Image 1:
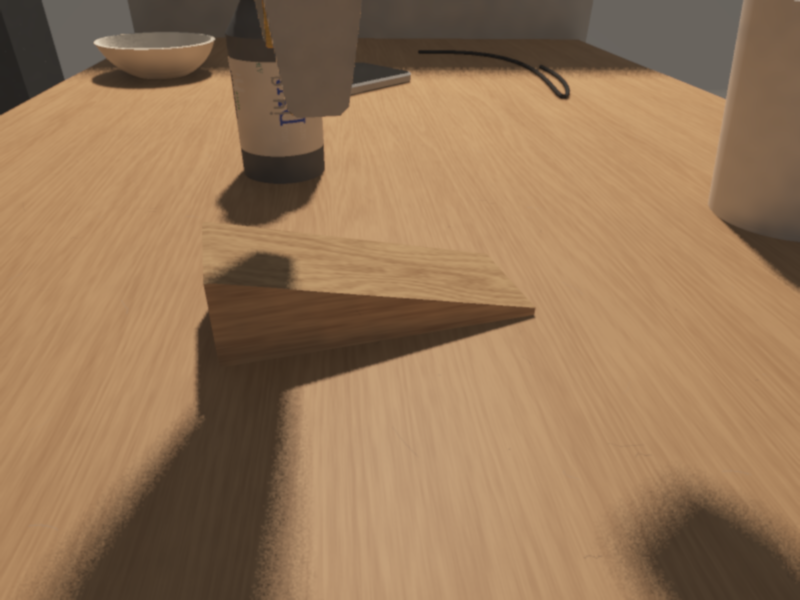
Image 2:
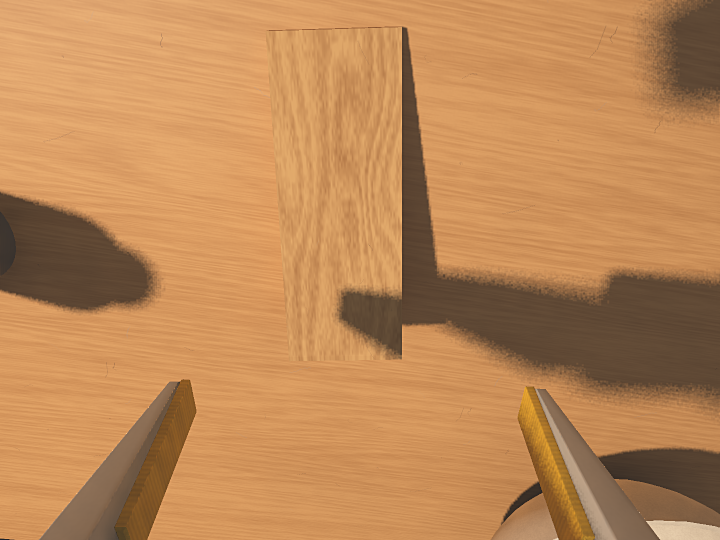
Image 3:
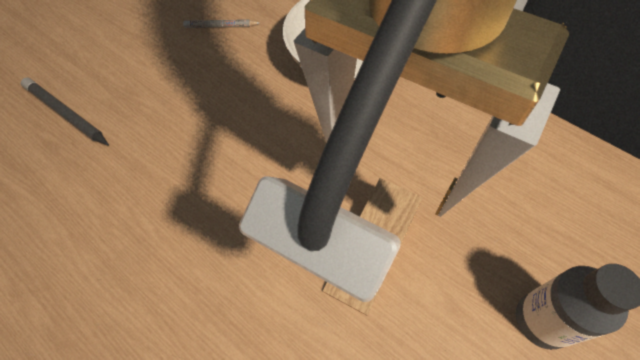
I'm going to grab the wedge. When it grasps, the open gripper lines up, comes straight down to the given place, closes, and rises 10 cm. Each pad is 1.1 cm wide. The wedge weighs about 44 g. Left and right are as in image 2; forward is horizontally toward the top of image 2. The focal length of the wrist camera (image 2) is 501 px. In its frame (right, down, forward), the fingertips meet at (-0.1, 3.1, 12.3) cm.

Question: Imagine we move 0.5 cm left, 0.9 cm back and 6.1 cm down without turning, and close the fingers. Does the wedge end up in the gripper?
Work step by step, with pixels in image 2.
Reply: Open fingertips: (235, 290) and (458, 294)
Their height above the table: 2.0 cm
Way in: clear.
The fingers overlap it by 0.6 cm from their tips.
Width at the pads: 4.1 cm
Once gripped, the pads press on it head-on.
Weight: about 44 g
Center of mass: (342, 240), 1.6 cm horizontally from the middle of where it's gripped
The pads can hold that.
Answer: Yes.
